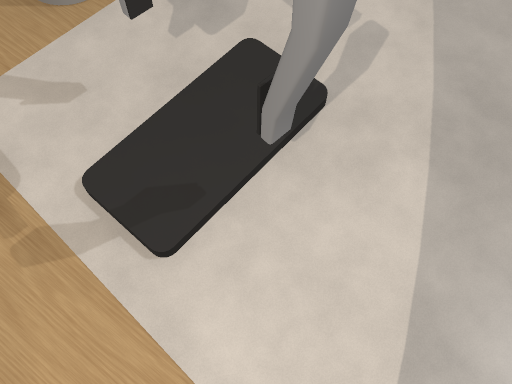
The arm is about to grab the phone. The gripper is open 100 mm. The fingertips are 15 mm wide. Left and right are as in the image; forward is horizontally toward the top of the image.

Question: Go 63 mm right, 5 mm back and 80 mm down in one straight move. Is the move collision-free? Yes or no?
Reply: No
